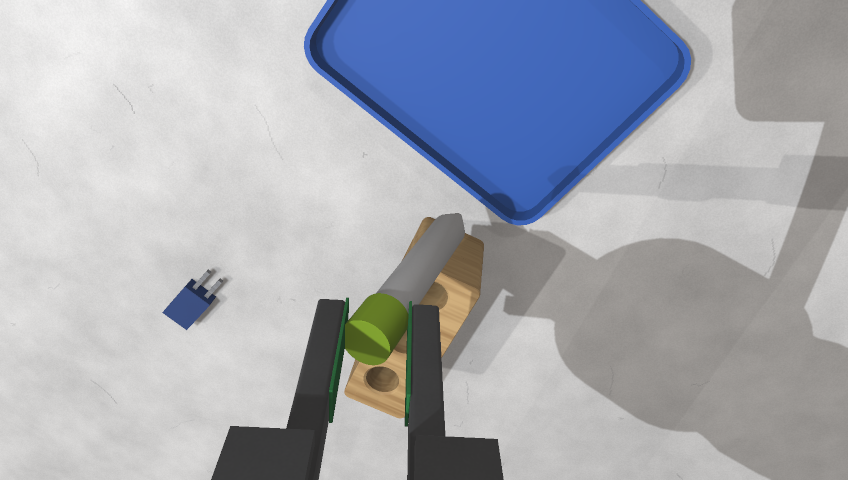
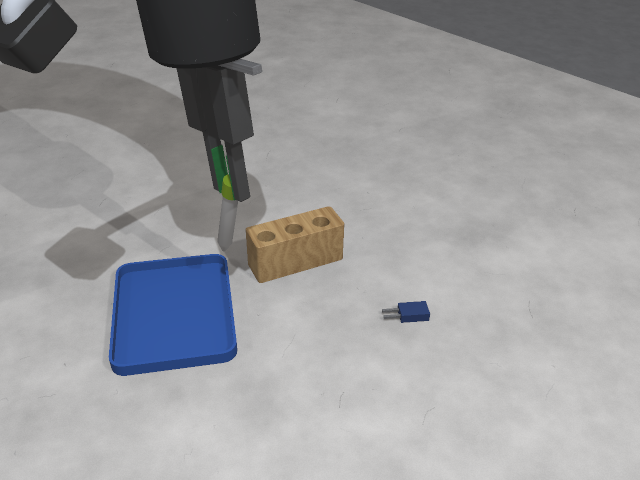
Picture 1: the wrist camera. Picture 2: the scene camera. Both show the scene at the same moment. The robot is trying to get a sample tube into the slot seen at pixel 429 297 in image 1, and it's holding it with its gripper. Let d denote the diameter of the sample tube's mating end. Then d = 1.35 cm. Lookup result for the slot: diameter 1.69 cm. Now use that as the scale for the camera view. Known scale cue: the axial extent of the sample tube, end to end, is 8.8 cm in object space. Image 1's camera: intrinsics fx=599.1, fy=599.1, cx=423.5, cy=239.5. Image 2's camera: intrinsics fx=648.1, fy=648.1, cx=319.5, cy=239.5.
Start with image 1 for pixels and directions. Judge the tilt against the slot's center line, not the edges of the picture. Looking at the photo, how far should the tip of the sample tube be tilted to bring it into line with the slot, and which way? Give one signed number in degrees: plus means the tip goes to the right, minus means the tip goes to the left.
-14°
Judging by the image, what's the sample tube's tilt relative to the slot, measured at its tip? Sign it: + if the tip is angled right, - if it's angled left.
14°
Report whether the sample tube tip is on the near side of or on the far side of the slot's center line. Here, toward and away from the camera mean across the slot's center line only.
near side
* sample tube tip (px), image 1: (458, 216)
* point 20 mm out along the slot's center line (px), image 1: (423, 324)
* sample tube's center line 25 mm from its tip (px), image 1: (437, 244)
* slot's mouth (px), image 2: (266, 235)
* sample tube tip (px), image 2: (223, 250)
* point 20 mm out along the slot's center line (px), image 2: (265, 218)
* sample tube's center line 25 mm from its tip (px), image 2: (226, 231)
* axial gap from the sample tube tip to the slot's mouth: 1.5 mm
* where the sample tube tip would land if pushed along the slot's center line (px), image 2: (223, 251)
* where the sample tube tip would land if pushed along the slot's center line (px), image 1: (458, 214)
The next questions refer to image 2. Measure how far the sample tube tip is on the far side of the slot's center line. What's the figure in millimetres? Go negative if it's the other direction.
-19.2
